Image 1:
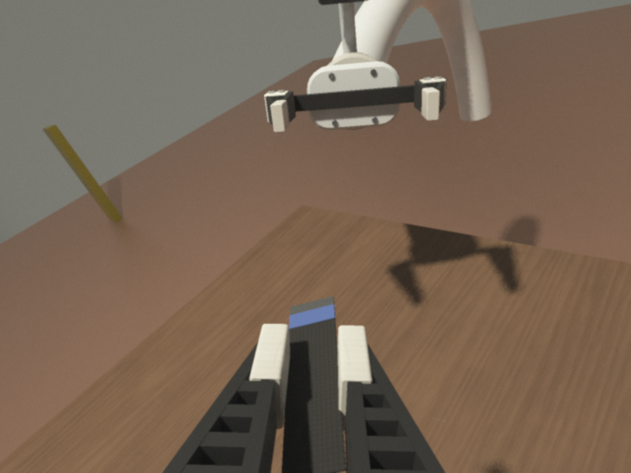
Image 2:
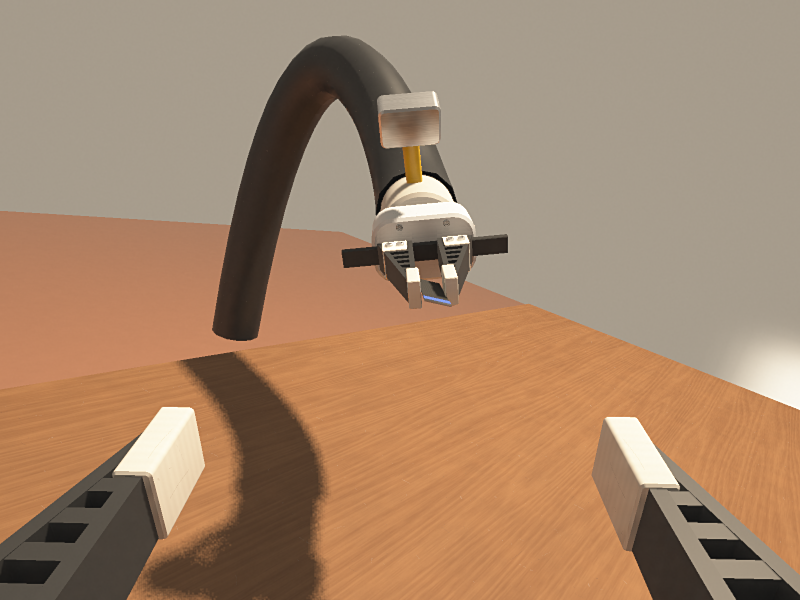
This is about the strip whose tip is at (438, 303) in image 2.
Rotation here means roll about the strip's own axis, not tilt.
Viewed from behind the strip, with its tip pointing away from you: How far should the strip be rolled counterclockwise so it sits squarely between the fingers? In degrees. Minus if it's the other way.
-19

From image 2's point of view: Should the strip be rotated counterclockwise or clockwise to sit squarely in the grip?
counterclockwise

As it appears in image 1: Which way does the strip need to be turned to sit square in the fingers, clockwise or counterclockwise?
clockwise

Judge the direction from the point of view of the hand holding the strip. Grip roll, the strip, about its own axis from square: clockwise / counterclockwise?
counterclockwise
